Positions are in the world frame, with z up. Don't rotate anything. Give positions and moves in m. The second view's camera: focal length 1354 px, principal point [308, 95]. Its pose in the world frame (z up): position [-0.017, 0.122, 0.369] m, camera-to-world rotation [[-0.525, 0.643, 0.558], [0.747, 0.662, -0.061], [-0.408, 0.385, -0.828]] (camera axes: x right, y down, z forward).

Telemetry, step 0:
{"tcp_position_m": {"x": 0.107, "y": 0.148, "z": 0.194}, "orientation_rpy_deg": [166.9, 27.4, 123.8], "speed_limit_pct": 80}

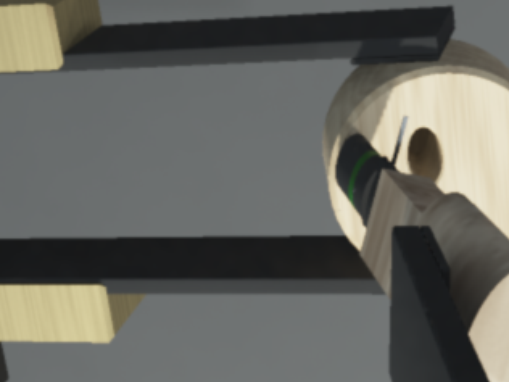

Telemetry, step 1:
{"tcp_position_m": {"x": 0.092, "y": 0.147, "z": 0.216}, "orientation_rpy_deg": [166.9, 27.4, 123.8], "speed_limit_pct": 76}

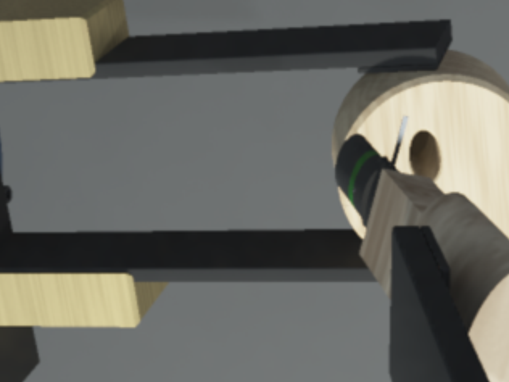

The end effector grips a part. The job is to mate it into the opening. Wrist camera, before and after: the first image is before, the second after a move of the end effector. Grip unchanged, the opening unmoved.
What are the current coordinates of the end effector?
{"x": 0.092, "y": 0.147, "z": 0.216}
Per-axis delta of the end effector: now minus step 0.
{"x": -0.015, "y": -0.001, "z": 0.022}
